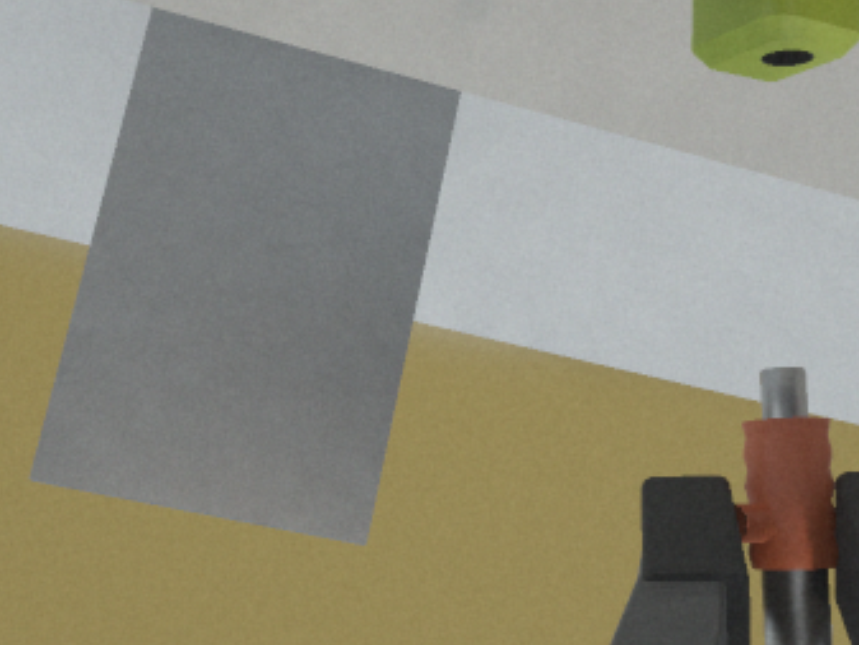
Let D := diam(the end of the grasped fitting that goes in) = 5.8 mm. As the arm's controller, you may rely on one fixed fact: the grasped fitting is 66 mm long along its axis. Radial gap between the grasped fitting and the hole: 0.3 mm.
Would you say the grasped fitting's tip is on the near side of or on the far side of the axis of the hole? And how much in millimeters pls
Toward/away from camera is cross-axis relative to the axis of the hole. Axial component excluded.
3.9 mm to the far side
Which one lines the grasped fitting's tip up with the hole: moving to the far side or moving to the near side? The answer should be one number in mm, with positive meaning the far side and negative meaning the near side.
-3.9
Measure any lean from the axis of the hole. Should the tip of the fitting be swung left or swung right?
It should be swung right.
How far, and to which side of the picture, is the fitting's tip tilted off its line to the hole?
4° to the left
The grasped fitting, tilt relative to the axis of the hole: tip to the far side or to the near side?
Far side
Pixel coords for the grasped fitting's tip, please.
[782, 369]
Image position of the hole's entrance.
[787, 58]
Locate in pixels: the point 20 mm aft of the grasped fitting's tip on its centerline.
[791, 527]
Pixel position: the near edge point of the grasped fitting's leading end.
[782, 366]
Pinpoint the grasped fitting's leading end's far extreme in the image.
[782, 372]
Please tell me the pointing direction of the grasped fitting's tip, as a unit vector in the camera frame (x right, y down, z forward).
[-0.02, -0.99, 0.15]
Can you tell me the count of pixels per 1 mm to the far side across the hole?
2.5
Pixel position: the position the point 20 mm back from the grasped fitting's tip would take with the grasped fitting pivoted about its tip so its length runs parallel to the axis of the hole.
[781, 526]
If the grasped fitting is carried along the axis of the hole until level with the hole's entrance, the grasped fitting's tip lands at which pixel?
[784, 67]
